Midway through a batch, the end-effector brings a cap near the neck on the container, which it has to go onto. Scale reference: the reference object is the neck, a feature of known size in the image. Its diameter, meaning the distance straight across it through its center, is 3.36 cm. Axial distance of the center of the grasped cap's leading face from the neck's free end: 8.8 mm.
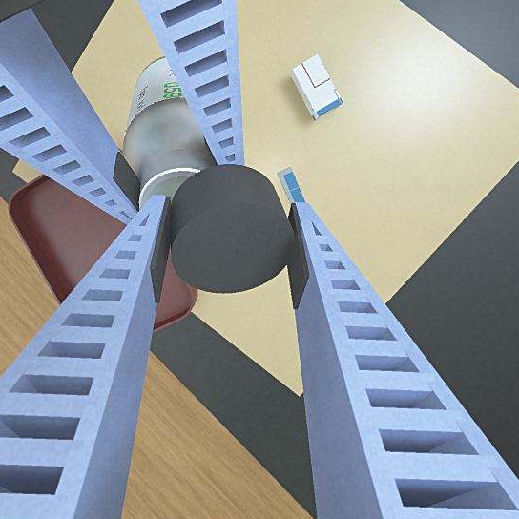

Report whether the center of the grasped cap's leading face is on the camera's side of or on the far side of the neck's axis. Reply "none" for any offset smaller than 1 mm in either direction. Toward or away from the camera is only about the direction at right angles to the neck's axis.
camera's side

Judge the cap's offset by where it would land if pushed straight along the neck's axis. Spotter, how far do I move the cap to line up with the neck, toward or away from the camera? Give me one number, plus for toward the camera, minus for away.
-2.8 mm

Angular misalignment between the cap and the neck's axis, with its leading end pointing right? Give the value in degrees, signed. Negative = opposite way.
-1

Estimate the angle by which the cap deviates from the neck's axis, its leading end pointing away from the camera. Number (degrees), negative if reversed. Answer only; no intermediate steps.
+2

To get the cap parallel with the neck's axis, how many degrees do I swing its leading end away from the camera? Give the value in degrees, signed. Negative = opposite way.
-2

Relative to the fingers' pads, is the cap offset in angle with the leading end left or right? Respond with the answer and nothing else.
left

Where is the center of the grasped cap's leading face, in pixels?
[225, 211]

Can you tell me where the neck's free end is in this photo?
[183, 206]

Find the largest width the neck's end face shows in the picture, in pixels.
85 px

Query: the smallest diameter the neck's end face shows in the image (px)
65 px

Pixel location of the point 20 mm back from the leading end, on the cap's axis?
[233, 249]

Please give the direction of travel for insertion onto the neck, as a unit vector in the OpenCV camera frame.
[-0.12, -0.65, 0.75]

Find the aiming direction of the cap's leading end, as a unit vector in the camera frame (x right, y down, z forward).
[-0.14, -0.63, 0.77]

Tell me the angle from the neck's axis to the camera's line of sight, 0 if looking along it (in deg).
39°

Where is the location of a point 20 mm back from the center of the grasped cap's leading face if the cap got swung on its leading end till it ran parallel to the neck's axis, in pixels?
[232, 251]

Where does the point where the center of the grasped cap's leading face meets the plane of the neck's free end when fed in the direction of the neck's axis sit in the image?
[222, 196]
